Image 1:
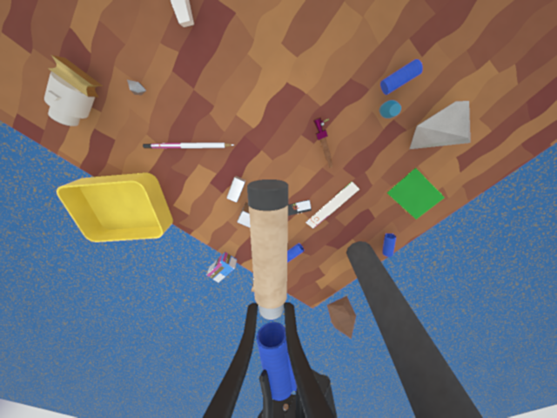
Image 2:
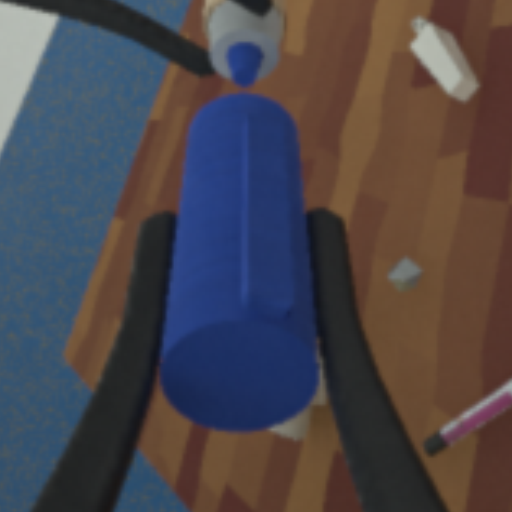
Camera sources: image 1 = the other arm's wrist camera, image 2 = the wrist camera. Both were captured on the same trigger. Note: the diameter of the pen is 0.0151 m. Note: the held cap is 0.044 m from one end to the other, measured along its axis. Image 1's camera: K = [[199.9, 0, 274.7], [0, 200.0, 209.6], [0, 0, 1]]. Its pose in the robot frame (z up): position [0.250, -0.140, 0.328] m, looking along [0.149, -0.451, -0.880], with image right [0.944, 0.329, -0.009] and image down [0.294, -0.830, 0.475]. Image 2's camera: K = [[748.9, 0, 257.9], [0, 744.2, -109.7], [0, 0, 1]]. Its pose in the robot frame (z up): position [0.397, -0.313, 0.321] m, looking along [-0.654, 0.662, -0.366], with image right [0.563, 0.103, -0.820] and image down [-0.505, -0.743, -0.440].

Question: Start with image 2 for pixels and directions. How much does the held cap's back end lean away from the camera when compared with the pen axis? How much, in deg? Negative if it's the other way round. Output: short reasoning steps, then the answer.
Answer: Leading end at (243, 137)
30 mm back along its center line: (241, 282)
If it were straight, that would be at (240, 302)
The difference has a component of 17.9 px nearer to the camera
At about 4.51 px/mm, that's 17.9 / 4.51 = 4.0 mm
Its back end leans asin(4.0 / 30) = 8° that way, so its leading end points further from the camera
Final answer: -8
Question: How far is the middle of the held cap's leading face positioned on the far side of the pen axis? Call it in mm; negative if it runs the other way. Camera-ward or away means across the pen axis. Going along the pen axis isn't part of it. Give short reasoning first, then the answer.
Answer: Image 2: leading end at (243, 137), pen at (244, 78)
Image 1: leading end at (271, 334), pen at (271, 317)
Let g be the gap along the axis, d the offset away from image 2's camera, and s the offset to the right in image 2
s ≈ 0.0 mm
In image 2 it looks 10.1 mm out along the axis: 0.67 g + 0.74 d = 10.1
In image 1 it looks 9.4 mm out along the axis: 0.64 g - 0.45 d - 0.62 s = 9.4
Solving: g = 14.8 mm, d = 0.2 mm
Final answer: +0.2
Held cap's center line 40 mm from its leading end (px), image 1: (279, 379)
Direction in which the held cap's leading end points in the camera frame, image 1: [-0.12, -0.95, -0.30]
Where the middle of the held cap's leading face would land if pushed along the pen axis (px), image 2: (244, 78)
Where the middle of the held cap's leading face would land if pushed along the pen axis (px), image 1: (271, 317)
